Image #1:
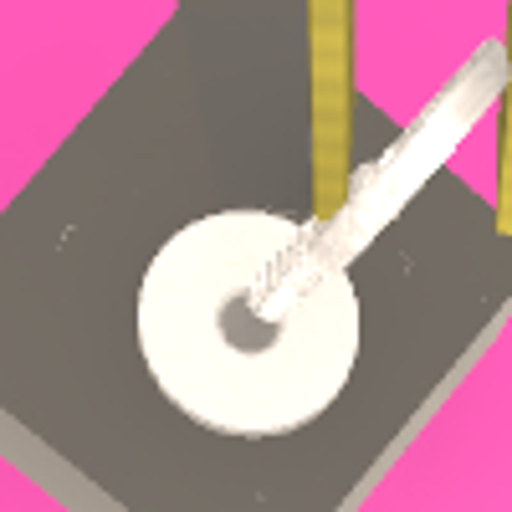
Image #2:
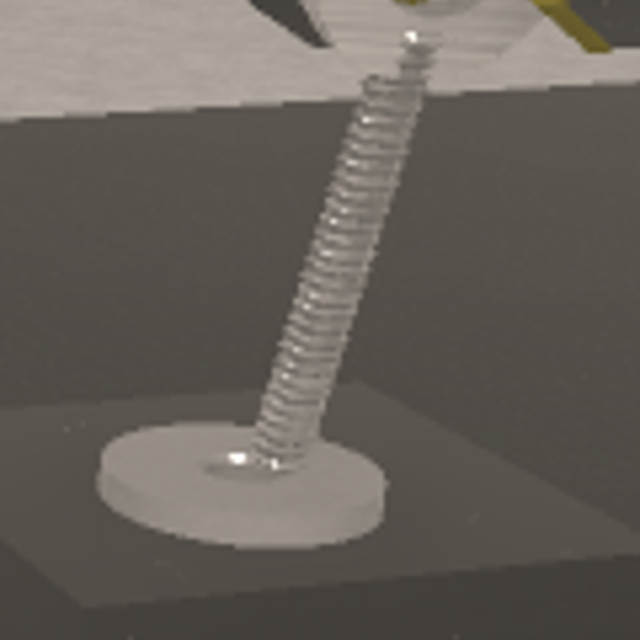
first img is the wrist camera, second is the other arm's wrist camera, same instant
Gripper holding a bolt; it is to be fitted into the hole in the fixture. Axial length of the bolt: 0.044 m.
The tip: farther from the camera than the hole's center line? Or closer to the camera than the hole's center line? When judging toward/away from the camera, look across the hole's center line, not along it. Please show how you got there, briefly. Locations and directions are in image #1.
Image #1: tip at (269, 298), hole at (249, 320)
Image #2: tip at (276, 458), hole at (242, 467)
Let g be the gap along the axis, d the offset away from image #1's camera, and s the offset to the right in image #1
s ≈ 1.3 mm
In image #1 it looks 2.0 mm out along the axis: 0.3 g + 0.95 d - 0.01 s = 2.0
In image #2 it looks 0.8 mm out along the axis: 0.95 g + 0.27 d - 0.15 s = 0.8
Solving: g = 0.5 mm, d = 2.0 mm
Final answer: farther
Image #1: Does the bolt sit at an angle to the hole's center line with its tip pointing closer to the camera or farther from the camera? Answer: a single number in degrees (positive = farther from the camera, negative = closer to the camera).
1
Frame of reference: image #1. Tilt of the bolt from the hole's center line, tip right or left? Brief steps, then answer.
Tip at (269, 298)
30 mm back along its center line: (383, 185)
If it were straight, that would be at (294, 151)
The difference has a component of 94.1 px right
At about 15.18 px/mm, that's 94.1 / 15.18 = 6.2 mm
Its top leans asin(6.2 / 30) = 12° that way, so its tip points left
Final answer: left
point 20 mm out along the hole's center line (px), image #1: (262, 233)
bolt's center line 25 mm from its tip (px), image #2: (391, 95)
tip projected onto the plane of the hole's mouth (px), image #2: (275, 465)
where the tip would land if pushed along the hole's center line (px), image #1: (269, 300)
